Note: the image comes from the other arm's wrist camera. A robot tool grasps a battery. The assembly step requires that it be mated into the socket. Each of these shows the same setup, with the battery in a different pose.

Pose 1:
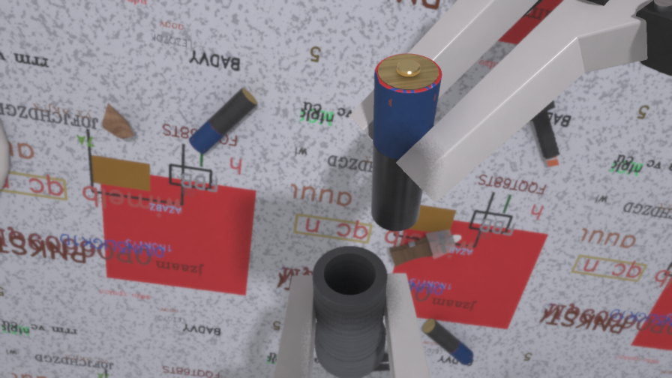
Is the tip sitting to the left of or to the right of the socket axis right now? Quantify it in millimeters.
right, 13.0 mm
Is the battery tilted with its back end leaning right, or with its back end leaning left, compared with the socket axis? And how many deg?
left, 0.7°
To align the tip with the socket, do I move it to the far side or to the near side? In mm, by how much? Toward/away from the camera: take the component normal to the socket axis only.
near side, 10.0 mm

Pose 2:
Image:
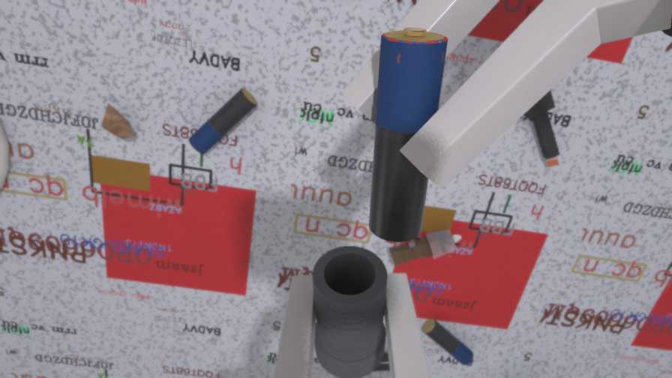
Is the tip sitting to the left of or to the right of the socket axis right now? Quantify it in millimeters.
right, 12.5 mm
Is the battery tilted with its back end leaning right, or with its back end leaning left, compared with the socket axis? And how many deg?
right, 1.0°
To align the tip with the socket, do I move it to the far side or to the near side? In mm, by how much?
far side, 2.0 mm

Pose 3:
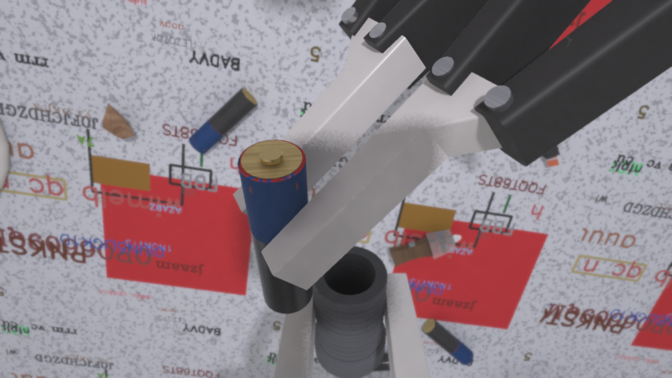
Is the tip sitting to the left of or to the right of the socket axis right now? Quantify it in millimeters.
left, 18.9 mm
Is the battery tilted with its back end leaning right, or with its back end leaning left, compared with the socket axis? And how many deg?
right, 1.4°
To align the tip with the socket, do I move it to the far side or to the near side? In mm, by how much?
far side, 8.2 mm

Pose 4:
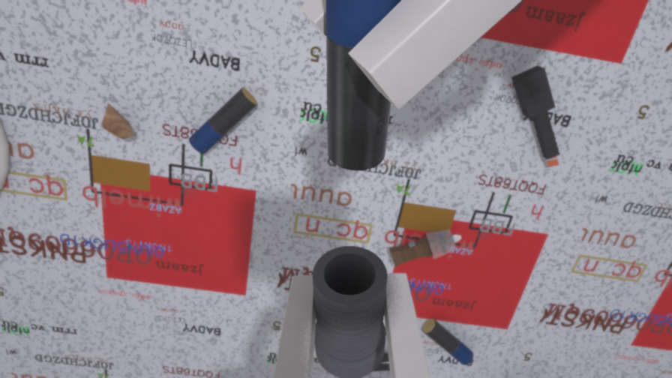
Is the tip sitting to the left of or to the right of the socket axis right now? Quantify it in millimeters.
right, 1.6 mm
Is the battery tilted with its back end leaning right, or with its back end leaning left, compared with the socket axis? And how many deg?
right, 1.8°
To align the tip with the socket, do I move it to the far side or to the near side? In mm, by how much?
near side, 1.1 mm

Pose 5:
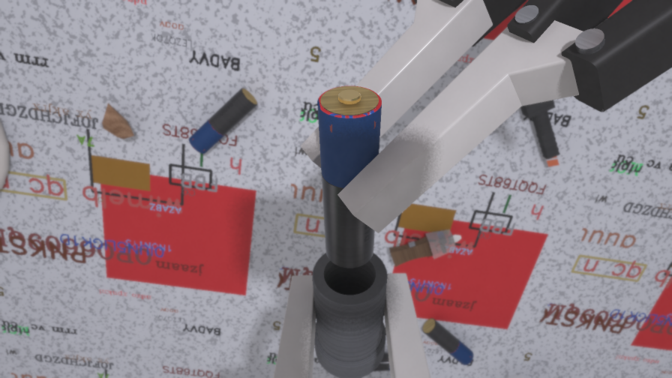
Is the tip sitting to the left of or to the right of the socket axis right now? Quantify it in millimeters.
0.0 mm
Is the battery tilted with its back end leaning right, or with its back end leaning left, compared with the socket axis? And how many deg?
0.0°
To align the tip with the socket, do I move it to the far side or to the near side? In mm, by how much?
0.0 mm

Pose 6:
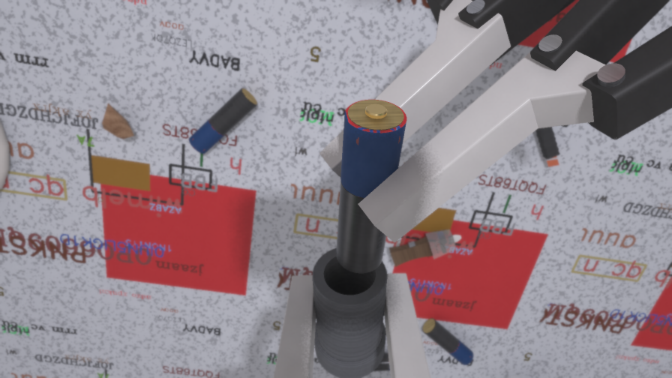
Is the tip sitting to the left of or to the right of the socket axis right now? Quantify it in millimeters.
right, 2.9 mm
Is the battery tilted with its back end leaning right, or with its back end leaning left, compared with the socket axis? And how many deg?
right, 3.5°
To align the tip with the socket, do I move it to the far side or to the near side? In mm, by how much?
near side, 1.5 mm
